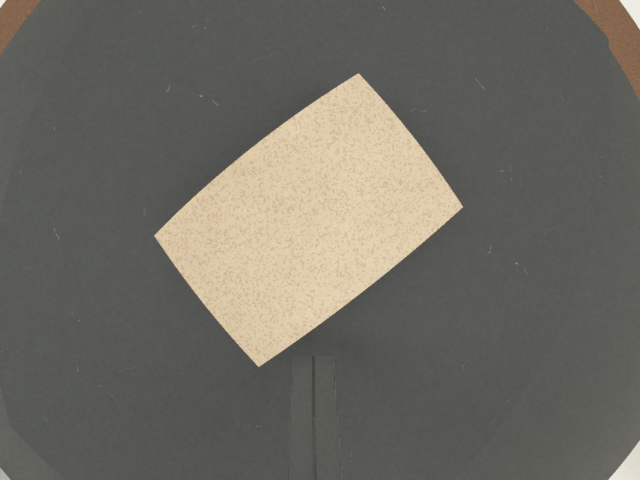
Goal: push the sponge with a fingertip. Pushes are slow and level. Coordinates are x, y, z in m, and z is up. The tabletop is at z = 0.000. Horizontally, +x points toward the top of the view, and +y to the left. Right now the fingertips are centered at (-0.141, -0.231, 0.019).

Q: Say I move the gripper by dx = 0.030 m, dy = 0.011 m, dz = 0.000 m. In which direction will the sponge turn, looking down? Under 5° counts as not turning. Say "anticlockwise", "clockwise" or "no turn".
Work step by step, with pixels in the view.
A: The push goes from (313, 361) to (282, 291).
In the view, it goes mostly up.
The center of mass is at (307, 219).
The push's line passes left of the center of mass.
Pushing up, left of the center of mass, turns it clockwise.
Answer: clockwise

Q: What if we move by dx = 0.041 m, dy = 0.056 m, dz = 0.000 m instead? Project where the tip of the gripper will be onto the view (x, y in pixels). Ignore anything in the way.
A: (173, 260)

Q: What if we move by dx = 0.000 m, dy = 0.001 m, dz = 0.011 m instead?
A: (311, 375)

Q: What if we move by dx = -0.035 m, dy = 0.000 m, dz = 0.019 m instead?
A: (314, 452)
